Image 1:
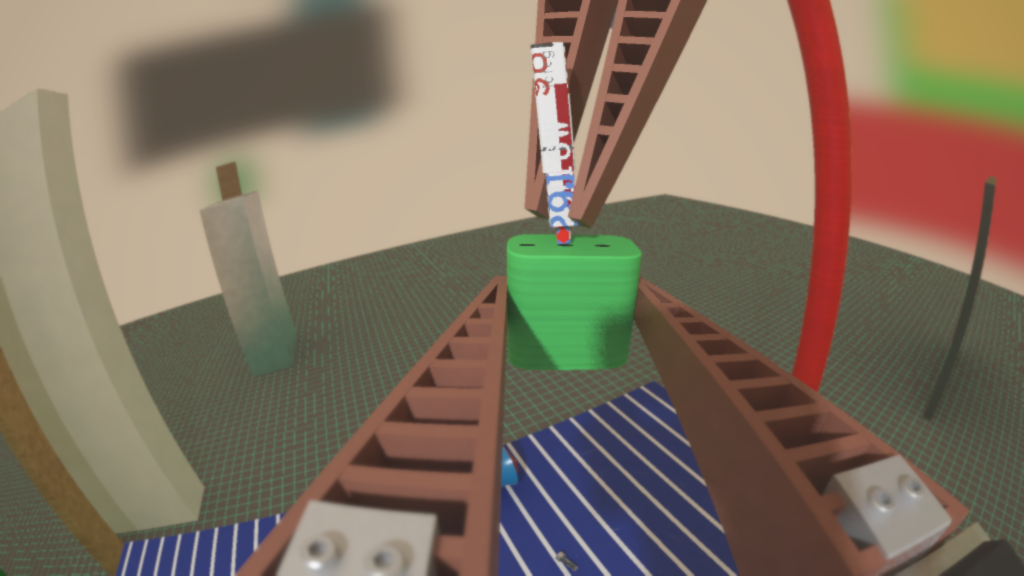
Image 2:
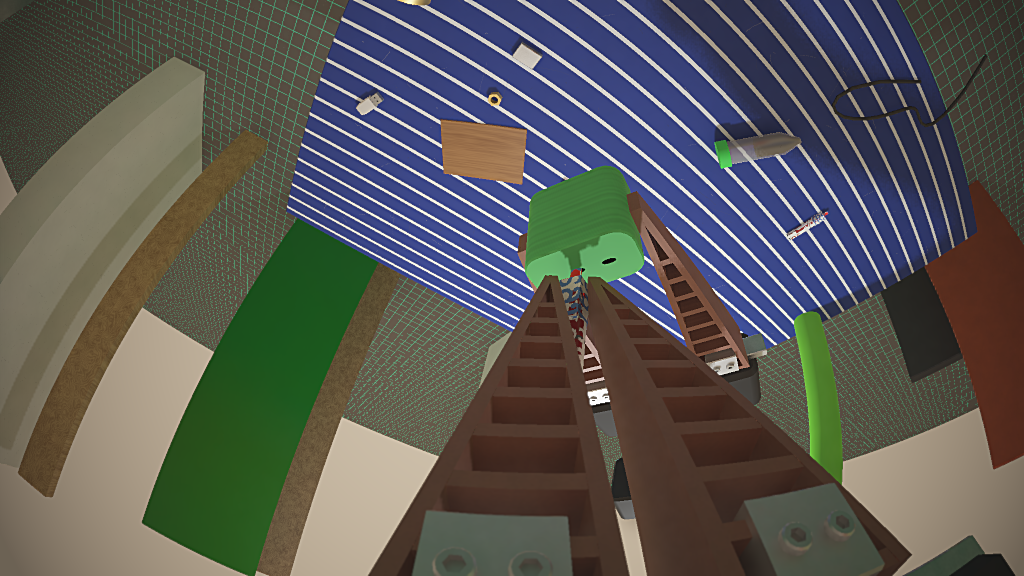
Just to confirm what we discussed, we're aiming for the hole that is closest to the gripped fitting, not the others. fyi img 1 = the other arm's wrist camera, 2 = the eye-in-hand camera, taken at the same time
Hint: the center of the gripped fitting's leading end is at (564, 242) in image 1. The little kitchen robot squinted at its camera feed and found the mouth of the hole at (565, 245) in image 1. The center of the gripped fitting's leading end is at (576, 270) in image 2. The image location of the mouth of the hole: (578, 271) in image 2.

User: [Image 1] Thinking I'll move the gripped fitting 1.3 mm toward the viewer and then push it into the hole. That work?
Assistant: Not yet. Tilt the gripped fitting's back end 6° to the right, pivoting on its tip. Then make that move, and push it straight in.
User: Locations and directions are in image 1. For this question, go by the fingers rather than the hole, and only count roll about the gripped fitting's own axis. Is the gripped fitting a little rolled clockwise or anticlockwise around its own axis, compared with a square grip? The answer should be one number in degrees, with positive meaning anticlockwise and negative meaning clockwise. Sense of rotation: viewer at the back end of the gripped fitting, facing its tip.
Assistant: 32
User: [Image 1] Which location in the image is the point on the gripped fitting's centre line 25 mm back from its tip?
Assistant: (558, 166)
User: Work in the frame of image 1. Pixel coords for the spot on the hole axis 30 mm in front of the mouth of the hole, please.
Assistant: (568, 152)
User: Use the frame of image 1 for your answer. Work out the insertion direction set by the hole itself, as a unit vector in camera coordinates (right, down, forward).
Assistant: [0.00, 0.91, 0.41]
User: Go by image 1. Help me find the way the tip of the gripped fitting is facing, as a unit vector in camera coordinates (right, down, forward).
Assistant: [0.10, 0.91, 0.41]
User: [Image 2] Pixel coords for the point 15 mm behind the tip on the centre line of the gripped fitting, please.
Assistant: (573, 302)
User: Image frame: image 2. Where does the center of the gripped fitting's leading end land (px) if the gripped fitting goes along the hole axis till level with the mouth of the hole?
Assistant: (576, 269)
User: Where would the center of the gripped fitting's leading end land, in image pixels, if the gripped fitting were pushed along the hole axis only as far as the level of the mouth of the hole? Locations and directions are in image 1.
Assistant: (564, 244)
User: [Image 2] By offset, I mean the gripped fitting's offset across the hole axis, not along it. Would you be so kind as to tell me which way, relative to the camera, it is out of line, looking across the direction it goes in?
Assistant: Toward the camera
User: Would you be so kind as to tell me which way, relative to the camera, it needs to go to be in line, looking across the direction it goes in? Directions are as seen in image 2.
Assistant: Away from the camera
